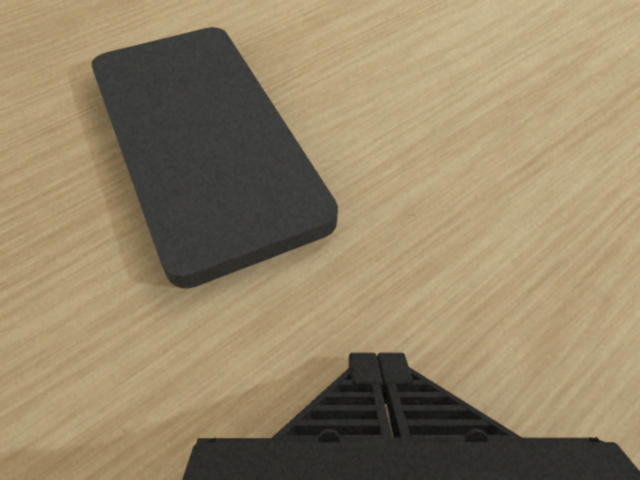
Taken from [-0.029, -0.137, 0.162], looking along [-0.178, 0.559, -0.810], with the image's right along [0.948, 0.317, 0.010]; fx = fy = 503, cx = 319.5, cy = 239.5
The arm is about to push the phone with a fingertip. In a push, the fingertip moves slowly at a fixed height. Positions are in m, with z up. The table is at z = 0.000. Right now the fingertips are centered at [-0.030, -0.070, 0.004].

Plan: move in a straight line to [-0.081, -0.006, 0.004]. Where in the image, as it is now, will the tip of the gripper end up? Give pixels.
[296, 187]

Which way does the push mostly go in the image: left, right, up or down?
up

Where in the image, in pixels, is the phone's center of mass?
[201, 133]

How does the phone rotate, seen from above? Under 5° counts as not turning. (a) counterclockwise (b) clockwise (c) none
a
